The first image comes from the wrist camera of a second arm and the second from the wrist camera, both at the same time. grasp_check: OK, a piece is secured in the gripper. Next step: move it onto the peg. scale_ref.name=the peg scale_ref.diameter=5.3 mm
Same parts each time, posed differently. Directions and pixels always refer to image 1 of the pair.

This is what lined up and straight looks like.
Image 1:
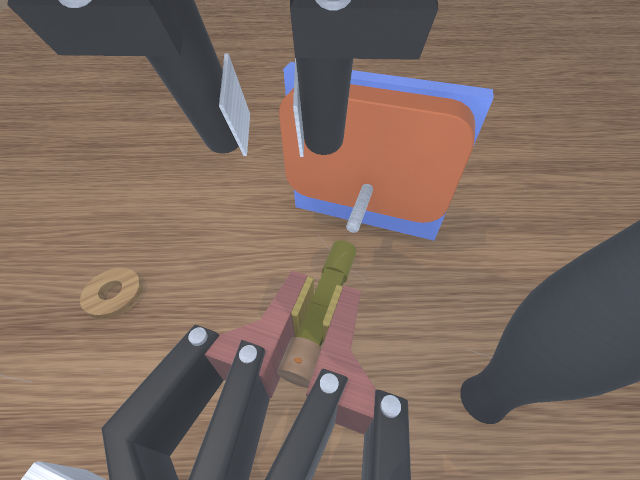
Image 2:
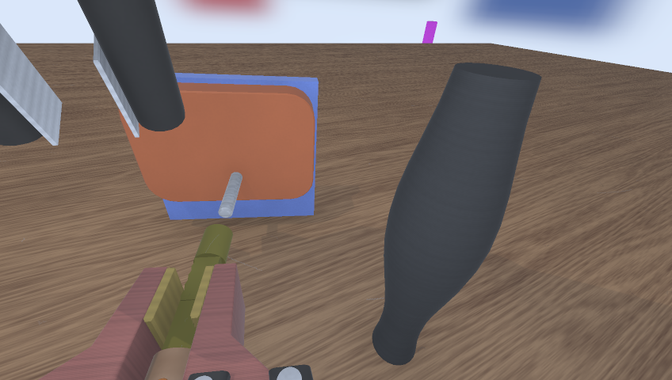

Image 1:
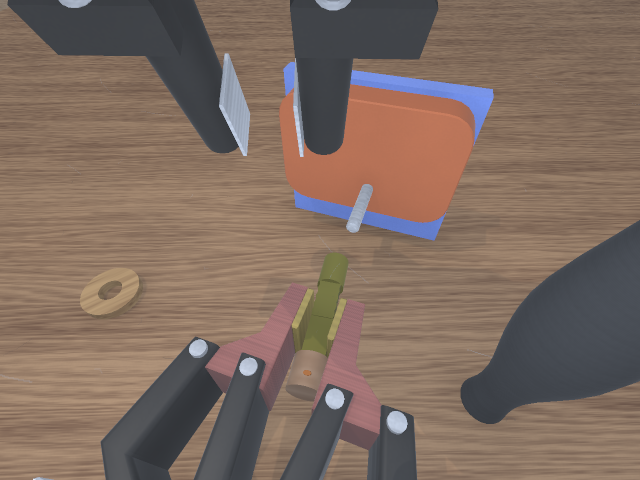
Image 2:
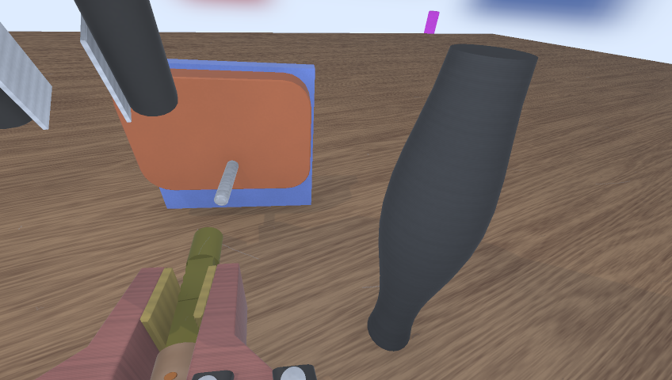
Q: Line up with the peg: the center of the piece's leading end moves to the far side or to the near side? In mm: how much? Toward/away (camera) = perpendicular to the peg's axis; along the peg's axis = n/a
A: near side, 5.3 mm
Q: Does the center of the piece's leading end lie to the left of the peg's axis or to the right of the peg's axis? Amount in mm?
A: left, 1.2 mm
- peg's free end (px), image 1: (351, 229)
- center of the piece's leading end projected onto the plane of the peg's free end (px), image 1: (346, 236)
